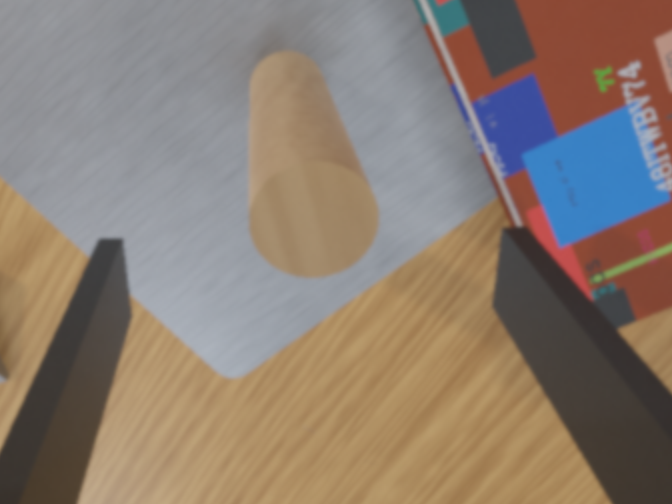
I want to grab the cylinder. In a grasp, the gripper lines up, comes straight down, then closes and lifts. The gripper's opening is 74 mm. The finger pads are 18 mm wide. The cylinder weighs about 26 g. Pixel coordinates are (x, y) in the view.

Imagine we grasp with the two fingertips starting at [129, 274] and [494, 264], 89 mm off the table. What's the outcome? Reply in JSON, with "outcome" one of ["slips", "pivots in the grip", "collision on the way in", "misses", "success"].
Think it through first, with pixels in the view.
Way in: clear.
The fingers overlap it by 5 mm from their tips.
Width at the pads: 24 mm
Once gripped, the pads press on it about 5° from head-on.
Weight: about 26 g
Center of mass: [296, 136], 9 mm horizontally from the middle of where it's gripped
The pads can hold that.
Answer: {"outcome": "success"}
